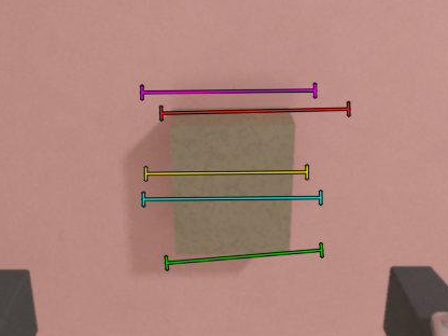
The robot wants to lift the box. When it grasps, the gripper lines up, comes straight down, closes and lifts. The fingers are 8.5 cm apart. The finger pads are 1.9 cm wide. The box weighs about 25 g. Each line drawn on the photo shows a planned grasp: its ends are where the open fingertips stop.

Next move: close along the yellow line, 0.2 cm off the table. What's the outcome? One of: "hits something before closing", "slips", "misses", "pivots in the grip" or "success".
success
